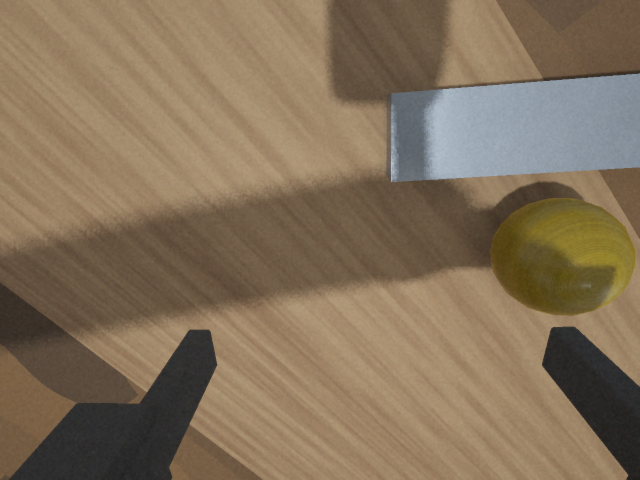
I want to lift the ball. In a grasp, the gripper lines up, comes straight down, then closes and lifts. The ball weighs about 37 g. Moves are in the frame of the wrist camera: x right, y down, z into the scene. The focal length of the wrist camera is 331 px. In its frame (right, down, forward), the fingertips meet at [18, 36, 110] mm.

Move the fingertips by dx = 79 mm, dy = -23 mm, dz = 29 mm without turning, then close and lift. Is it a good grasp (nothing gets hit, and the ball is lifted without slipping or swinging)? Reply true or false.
true
